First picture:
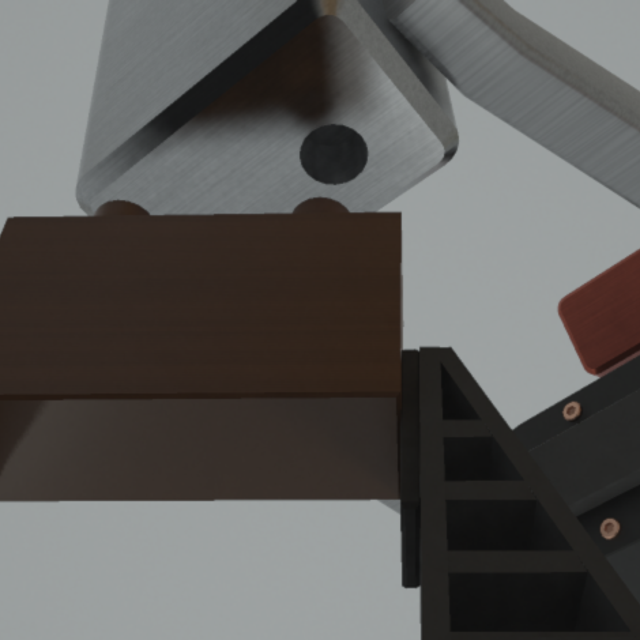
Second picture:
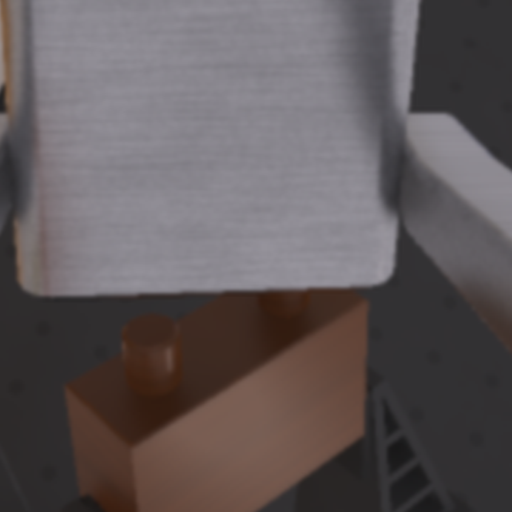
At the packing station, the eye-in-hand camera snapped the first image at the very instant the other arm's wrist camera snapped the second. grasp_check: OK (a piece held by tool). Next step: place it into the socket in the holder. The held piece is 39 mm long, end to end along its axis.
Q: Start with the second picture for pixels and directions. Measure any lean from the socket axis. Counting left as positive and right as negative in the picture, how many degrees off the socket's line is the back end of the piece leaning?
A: -3°

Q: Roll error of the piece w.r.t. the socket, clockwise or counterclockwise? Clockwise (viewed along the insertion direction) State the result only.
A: clockwise

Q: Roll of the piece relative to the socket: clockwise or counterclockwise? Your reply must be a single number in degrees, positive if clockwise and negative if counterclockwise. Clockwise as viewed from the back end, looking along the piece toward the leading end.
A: +35

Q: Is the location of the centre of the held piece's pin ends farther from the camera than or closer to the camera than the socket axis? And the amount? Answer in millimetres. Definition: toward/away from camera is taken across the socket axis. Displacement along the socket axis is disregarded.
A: 7.6 mm farther

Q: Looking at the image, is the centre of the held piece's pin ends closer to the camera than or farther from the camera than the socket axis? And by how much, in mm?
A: 7.6 mm farther

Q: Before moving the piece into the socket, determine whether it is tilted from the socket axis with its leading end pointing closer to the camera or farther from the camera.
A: closer

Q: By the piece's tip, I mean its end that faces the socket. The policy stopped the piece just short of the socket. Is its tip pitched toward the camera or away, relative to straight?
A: Its tip is pitched toward the camera.

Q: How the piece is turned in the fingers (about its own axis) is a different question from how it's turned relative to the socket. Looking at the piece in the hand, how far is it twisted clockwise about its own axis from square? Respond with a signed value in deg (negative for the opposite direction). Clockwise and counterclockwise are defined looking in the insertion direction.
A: 0
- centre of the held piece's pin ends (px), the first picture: (223, 223)
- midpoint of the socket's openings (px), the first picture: (263, 205)
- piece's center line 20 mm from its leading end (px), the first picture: (203, 329)
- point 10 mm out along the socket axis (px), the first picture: (264, 252)
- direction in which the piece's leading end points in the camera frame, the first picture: [0.02, -0.77, 0.63]
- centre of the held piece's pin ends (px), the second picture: (218, 290)
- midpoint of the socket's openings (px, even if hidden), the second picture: (224, 251)
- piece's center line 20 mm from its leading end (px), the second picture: (224, 392)
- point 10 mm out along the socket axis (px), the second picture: (223, 313)
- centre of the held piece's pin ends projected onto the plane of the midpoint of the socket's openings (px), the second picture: (220, 221)
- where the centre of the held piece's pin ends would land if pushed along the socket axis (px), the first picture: (225, 169)

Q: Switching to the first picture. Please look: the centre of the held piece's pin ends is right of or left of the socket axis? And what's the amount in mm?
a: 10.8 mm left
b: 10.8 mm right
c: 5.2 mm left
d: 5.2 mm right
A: c

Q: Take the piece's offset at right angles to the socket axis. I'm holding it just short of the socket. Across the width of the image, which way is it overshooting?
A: To the left.
